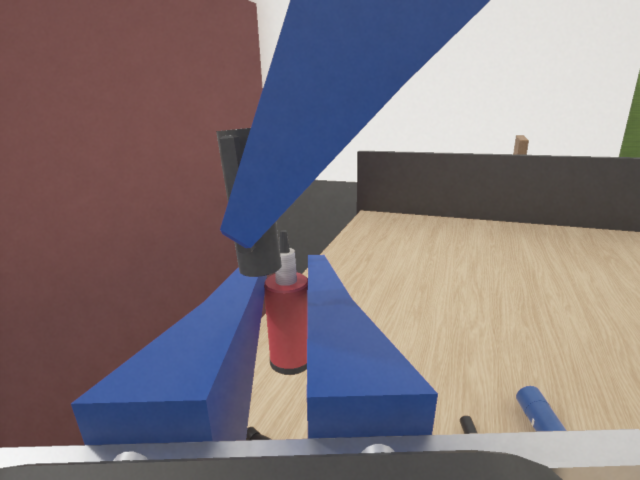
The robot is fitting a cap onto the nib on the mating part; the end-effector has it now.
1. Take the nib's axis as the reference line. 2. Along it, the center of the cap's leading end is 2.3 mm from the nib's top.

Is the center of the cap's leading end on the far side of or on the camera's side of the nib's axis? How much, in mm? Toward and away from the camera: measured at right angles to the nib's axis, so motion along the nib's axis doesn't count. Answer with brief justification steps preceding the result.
Bottom at (260, 269), nib at (283, 231)
Gap along the axis ≈ 2.3 mm
Pushed straight on, it lands at (261, 278)
Its miss has a component of 44.3 px towards the camera
Scale that way ≈ 1.37 px/mm
Offset = 44.3 / 1.37 = 32.3 mm
So: 32.3 mm to the camera's side
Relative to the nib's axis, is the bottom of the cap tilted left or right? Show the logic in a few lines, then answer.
Bottom at (260, 269)
30 mm back along its center line: (241, 137)
If it were straight, that would be at (249, 137)
The difference has a component of 8.8 px left
At about 4.83 px/mm, that's 8.8 / 4.83 = 1.8 mm
Its top leans asin(1.8 / 30) = 3° that way, so its bottom points right
So: Right
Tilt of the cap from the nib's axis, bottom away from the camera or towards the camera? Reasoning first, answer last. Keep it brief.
Bottom at (260, 269)
30 mm back along its center line: (241, 137)
If it were straight, that would be at (249, 137)
The difference has a component of 1.3 px away from the camera
At about 0.57 px/mm, that's 1.3 / 0.57 = 2.3 mm
Its top leans asin(2.3 / 30) = 4° that way, so its bottom points towards the camera
So: Towards
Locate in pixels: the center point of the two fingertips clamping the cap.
(247, 224)
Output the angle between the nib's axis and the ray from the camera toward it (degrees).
71
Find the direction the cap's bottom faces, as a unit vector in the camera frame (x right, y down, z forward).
[0.09, 0.95, 0.29]
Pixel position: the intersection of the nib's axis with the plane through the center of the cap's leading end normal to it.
(282, 224)
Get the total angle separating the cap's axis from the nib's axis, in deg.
6
